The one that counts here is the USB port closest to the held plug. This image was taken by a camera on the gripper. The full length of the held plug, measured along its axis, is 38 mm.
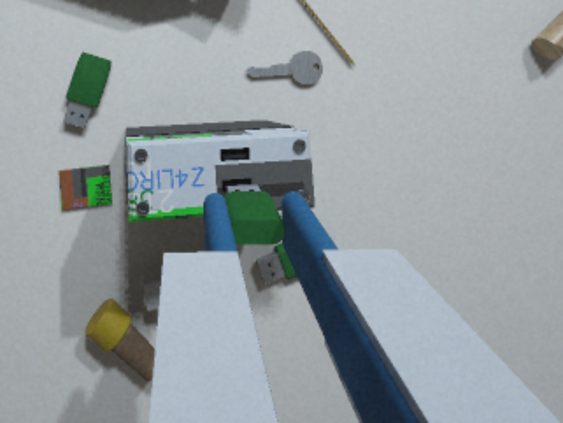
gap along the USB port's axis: 8.3 mm
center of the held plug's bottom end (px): (242, 191)
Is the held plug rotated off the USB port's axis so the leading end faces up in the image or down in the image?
up
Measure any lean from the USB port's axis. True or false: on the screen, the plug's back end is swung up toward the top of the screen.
False
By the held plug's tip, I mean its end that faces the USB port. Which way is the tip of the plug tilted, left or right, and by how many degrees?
Right, 6 degrees
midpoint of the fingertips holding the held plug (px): (253, 221)
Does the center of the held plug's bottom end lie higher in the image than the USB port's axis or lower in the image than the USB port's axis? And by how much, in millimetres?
lower, 0.7 mm
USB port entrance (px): (237, 185)
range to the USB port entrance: 21.0 cm
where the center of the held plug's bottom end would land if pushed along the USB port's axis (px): (237, 187)
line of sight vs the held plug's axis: 20 degrees
